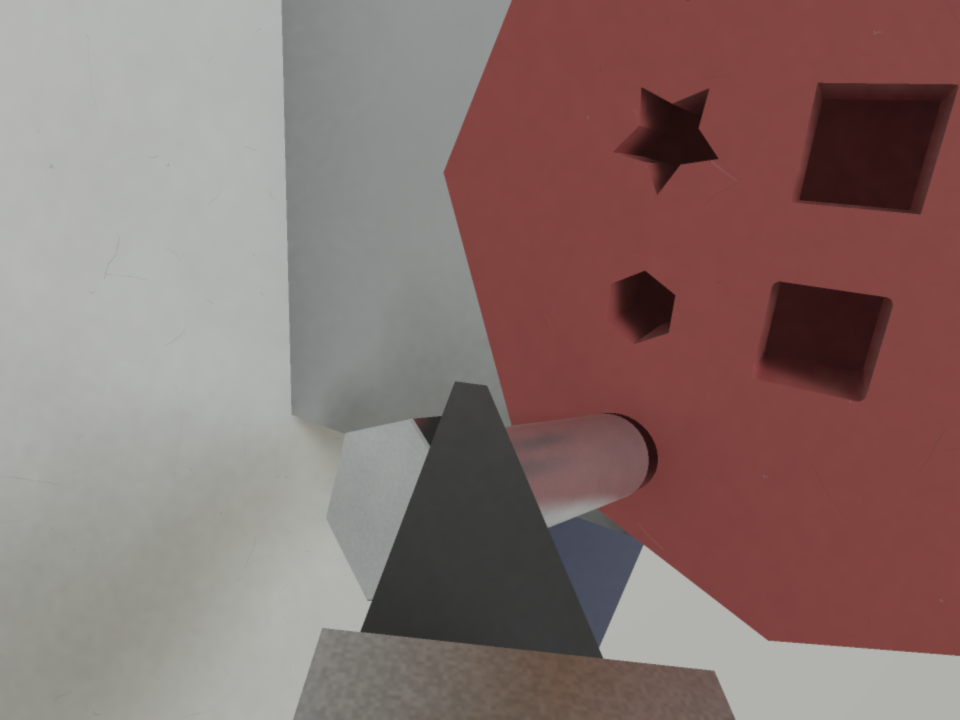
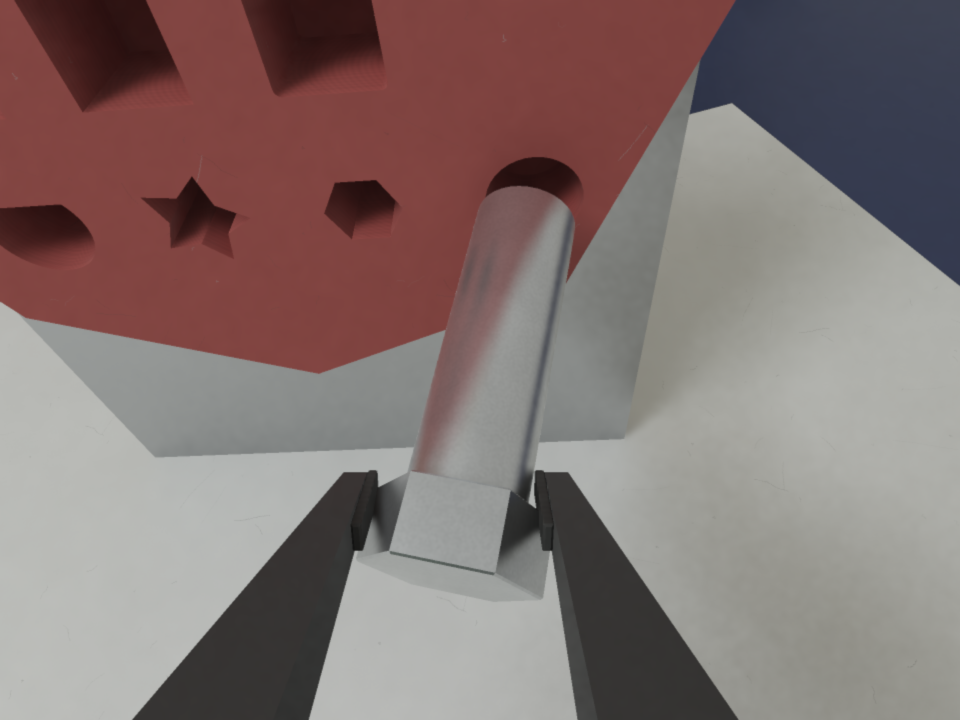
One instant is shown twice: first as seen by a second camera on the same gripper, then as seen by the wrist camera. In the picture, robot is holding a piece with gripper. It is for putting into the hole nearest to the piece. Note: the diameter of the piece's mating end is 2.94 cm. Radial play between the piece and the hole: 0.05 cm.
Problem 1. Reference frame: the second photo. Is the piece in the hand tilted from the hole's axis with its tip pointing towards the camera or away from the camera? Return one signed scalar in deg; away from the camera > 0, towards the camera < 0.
-9
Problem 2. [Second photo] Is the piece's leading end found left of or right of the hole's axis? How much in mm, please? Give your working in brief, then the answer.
Tip at (525, 222), hole at (534, 200)
Gap along the axis ≈ 11.0 mm
Pushed straight in, it lands at (524, 200)
Its miss has a component of 10.1 px left
Scale that way ≈ 3.24 px/mm
Offset = 10.1 / 3.24 = 3.1 mm
So: left, 3.1 mm
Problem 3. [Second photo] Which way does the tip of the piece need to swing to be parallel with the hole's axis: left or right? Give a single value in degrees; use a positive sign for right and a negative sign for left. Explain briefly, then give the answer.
Tip at (525, 222)
50 mm back along its center line: (494, 367)
If it were straight, that would be at (535, 350)
The difference has a component of 43.4 px left
At about 3.93 px/mm, that's 43.4 / 3.93 = 11.0 mm
Its back end leans asin(11.0 / 50) = 13° that way, so its tip points right
So: -13
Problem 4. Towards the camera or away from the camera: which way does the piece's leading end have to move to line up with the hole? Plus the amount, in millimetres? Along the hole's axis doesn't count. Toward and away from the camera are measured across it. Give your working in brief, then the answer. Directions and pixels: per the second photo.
The second photo: tip at (525, 222), hole at (534, 200)
The first photo: tip at (607, 456), hole at (615, 453)
Let g be the gap along the axis, d the offset away from the second photo's camera, and s the offset to the right in the second photo
s ≈ -3.1 mm
In the second photo it looks 6.2 mm out along the axis: 0.59 g + 0.8 d + 0.01 s = 6.2
In the first photo it looks -1.3 mm across the axis (right is positive): -0.85 d + 0.52 s = -1.3
Solving: g = 11.1 mm, d = -0.4 mm
So: away, 0.4 mm
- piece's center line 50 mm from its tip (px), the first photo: (528, 476)
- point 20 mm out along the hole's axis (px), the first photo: (596, 474)
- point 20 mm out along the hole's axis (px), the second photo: (538, 242)
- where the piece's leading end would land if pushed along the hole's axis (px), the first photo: (617, 445)
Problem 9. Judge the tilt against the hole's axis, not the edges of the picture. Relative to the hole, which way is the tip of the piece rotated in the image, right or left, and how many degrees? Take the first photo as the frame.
Right, 8 degrees
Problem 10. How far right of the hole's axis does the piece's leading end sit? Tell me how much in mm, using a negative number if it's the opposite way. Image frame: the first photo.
0.5
